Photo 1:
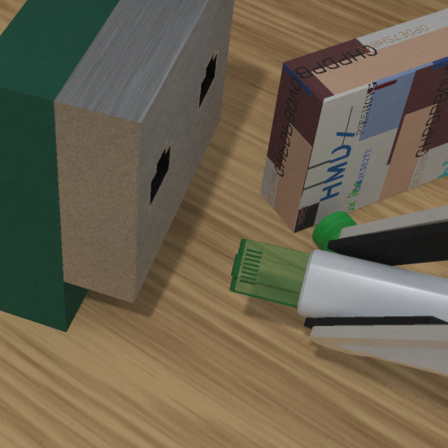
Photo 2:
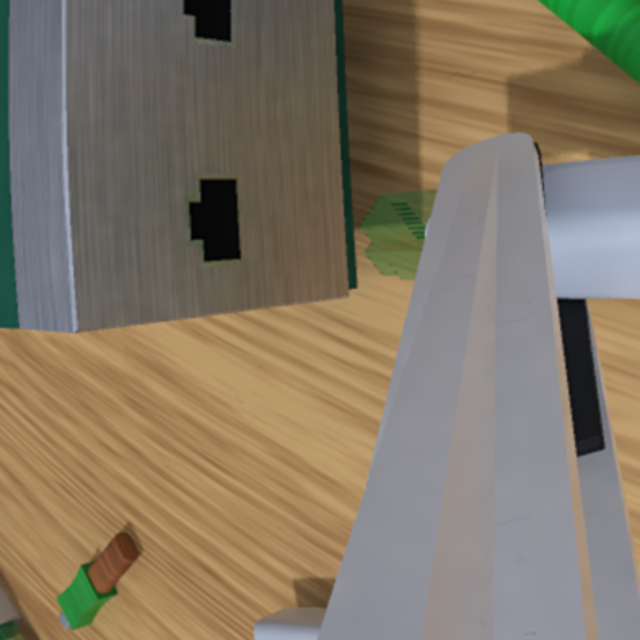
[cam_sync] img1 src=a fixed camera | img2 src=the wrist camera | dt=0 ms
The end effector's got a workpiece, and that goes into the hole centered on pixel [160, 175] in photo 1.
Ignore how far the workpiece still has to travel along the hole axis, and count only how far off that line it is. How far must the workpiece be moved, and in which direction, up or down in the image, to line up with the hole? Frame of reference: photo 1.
14 mm up
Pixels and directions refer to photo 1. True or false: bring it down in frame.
False
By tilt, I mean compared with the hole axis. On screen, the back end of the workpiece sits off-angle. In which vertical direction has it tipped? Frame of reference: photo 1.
Up
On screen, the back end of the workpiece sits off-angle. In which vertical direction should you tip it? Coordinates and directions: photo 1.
Down
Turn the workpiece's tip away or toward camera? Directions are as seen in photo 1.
toward
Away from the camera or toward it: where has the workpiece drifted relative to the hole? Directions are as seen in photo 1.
Away from it
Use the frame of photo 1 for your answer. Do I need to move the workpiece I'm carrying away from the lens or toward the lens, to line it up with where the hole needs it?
I need to move it toward the lens.
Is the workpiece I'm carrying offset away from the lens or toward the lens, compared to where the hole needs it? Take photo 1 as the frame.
It's offset away from the lens.
